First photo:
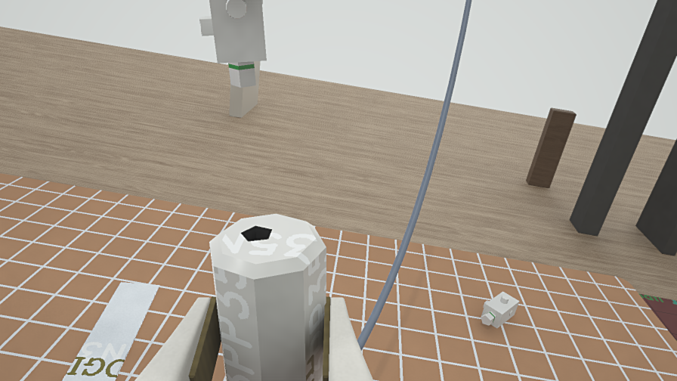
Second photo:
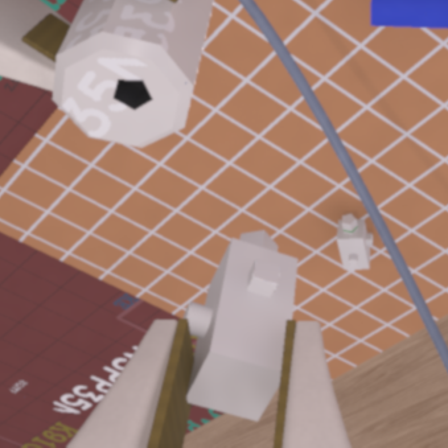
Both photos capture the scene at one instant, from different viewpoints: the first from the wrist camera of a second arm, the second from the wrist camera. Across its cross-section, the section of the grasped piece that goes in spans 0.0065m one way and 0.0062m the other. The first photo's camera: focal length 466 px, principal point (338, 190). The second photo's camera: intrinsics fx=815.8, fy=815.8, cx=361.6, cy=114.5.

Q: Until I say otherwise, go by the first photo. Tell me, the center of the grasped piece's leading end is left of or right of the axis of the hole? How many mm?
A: 0.4 mm left
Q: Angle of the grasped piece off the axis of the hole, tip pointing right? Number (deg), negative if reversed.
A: 2
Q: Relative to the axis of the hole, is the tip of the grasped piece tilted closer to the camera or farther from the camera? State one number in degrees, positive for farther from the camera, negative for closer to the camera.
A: 3
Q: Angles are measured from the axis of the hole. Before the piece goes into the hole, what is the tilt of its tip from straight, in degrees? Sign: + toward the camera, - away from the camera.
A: -3°
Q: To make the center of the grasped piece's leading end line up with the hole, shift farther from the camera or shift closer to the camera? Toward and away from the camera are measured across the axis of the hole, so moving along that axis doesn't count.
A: Closer
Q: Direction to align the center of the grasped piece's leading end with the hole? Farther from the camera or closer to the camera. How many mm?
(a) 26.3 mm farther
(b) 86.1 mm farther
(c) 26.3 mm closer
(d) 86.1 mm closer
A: c
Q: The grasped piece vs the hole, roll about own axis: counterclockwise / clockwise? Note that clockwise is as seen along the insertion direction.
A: Counterclockwise
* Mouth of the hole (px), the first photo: (257, 233)
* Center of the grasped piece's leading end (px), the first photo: (244, 84)
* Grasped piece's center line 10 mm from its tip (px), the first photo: (240, 43)
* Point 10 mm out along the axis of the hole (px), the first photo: (254, 193)
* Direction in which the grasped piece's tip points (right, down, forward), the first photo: [0.01, 0.88, 0.47]
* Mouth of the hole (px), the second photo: (132, 93)
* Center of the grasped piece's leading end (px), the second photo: (257, 243)
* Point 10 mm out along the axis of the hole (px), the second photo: (121, 127)
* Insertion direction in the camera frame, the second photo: [-0.03, -0.60, 0.80]
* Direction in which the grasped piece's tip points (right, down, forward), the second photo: [0.00, -0.56, 0.83]
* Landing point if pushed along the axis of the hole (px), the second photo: (268, 136)
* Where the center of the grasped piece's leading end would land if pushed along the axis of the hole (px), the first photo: (252, 186)
